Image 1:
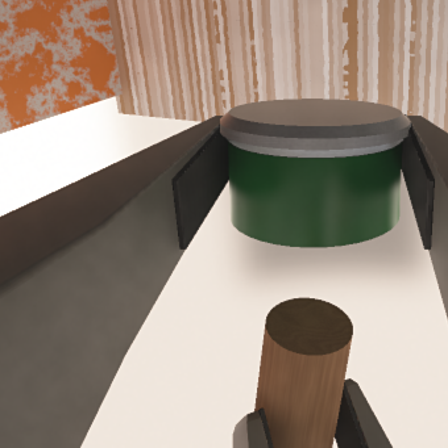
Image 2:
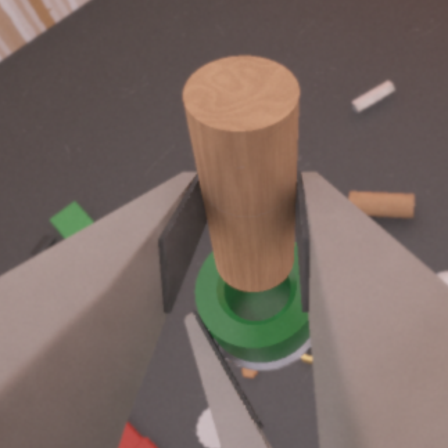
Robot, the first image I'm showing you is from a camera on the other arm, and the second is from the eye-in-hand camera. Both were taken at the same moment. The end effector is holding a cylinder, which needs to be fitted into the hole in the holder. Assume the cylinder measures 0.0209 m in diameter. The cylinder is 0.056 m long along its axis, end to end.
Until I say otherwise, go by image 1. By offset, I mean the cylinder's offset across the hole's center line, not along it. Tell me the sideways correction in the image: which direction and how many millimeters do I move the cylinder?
Right, 1.4 mm
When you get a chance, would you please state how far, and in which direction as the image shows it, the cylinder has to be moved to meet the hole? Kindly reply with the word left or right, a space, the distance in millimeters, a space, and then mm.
right 1.4 mm
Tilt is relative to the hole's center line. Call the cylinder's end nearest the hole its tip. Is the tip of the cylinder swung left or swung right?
It's swung right.
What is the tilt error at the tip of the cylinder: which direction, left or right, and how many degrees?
Right, 7°
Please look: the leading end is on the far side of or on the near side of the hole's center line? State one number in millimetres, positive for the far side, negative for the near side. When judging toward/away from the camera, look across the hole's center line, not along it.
-3.8
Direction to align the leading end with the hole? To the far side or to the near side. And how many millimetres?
Far side, 3.8 mm
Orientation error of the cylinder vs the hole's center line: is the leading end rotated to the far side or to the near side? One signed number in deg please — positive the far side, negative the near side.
-4
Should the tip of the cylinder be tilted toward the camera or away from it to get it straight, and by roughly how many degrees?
Away from the camera, 4°
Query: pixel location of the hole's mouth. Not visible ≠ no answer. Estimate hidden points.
(315, 211)
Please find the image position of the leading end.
(309, 324)
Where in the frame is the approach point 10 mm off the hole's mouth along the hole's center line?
(315, 251)
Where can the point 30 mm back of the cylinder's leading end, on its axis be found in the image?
(294, 425)
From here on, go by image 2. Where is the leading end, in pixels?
(254, 256)
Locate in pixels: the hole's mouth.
(256, 285)
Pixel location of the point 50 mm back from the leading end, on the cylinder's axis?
(243, 115)
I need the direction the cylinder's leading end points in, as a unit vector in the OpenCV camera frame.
[0.00, 0.62, 0.78]
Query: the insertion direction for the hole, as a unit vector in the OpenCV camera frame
[0.08, 0.52, 0.85]
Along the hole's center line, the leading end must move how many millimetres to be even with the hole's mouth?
26.7 mm
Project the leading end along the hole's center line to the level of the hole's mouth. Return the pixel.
(265, 293)
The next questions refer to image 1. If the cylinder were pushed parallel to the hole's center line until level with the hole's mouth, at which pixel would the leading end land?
(309, 217)
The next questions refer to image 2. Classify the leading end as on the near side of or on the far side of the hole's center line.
Near side
